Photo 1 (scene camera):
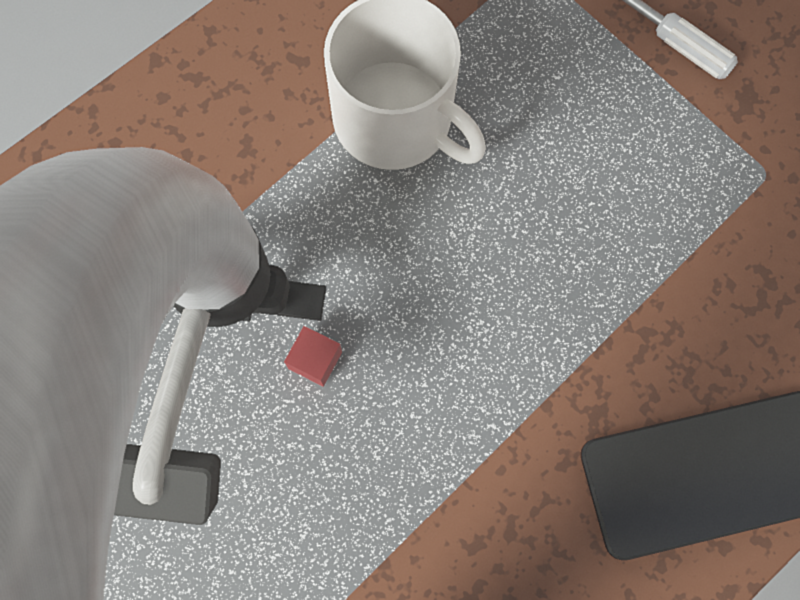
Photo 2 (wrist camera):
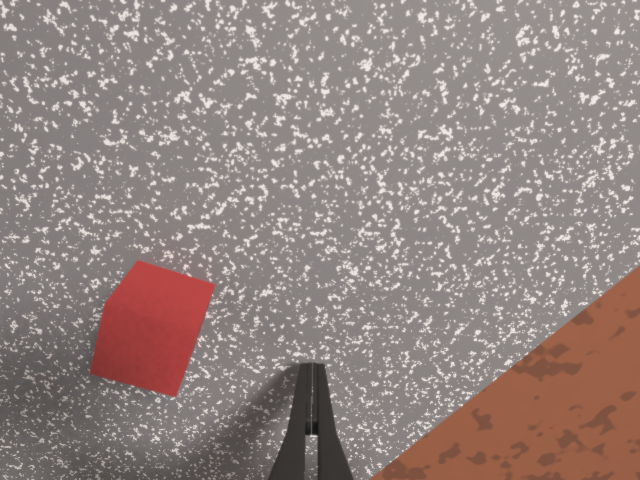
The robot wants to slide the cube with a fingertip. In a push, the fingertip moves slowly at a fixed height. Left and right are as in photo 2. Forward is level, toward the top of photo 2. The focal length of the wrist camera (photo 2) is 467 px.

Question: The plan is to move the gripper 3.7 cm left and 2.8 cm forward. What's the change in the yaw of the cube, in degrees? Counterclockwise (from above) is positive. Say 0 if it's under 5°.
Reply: 22

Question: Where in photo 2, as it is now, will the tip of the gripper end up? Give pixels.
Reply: (200, 302)

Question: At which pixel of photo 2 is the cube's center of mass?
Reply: (156, 326)
